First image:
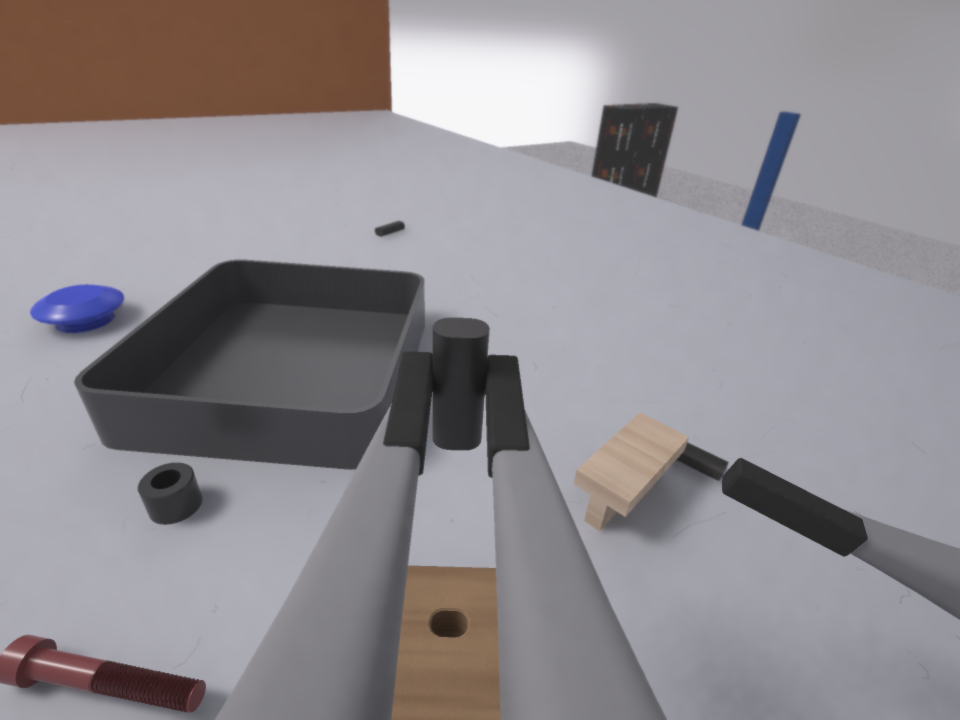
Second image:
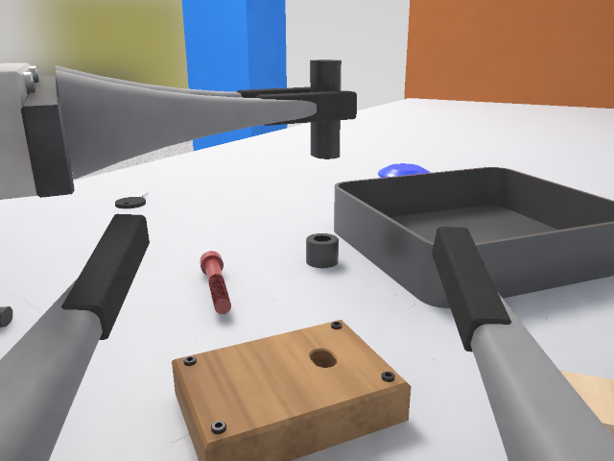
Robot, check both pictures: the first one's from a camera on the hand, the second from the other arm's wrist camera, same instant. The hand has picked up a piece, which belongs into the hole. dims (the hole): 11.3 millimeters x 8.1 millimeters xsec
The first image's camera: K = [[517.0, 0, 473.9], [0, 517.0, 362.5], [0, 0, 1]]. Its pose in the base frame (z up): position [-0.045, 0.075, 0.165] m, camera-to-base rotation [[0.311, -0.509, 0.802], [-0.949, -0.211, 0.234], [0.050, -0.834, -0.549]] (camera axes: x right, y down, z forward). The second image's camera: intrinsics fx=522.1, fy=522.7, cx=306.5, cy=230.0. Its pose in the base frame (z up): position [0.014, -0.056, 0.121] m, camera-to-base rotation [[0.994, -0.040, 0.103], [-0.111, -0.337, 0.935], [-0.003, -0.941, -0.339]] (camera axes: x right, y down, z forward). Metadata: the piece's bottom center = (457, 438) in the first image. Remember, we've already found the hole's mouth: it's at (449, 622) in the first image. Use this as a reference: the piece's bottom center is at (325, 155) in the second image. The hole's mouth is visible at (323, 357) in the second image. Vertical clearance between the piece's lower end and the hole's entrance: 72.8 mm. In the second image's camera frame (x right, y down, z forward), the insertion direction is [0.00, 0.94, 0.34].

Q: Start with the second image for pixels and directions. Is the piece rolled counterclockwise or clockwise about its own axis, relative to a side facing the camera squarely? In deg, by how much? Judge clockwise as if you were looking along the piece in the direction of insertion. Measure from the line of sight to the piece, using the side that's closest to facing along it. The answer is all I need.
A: Counterclockwise, 26.6°
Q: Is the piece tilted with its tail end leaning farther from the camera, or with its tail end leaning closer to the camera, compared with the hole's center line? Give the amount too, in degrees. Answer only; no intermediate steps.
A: 0.0°
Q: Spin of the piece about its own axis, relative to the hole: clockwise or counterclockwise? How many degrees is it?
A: 0.0°
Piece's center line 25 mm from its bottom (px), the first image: (460, 341)
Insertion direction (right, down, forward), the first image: [-0.05, 0.83, 0.55]
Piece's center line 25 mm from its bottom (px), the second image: (325, 71)
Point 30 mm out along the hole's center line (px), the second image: (323, 281)
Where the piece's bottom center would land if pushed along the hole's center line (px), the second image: (323, 357)
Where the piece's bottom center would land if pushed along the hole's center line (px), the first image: (449, 622)
